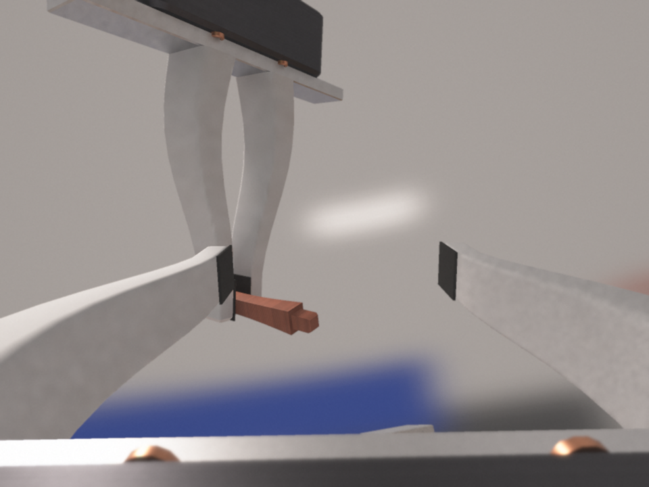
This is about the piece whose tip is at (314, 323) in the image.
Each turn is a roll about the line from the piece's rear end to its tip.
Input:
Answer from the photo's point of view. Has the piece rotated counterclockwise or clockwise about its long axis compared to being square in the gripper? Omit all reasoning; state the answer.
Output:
counterclockwise

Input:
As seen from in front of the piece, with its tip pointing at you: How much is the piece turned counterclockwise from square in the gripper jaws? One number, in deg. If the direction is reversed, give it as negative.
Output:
14

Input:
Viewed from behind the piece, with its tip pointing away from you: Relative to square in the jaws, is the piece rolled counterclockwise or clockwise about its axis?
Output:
clockwise
